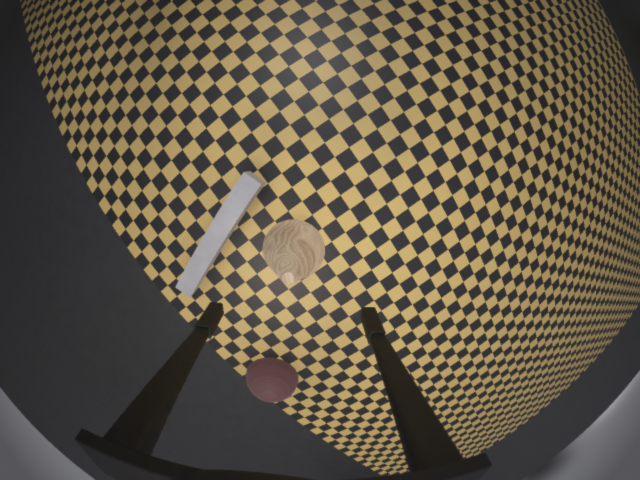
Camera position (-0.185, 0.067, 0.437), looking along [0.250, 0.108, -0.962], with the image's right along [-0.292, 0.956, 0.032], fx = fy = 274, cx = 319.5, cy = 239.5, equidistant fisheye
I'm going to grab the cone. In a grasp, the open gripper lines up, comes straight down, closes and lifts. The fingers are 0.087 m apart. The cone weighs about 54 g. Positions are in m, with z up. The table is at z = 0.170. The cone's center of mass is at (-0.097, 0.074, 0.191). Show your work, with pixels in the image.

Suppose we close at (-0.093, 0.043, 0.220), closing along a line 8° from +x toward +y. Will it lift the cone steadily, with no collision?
Open fingertips: (250, 307) and (258, 213)
Their height above the table: 0.050 m
Way in: clear.
Between the pads: nothing. They close 0.015 m to the side of it.
Answer: No
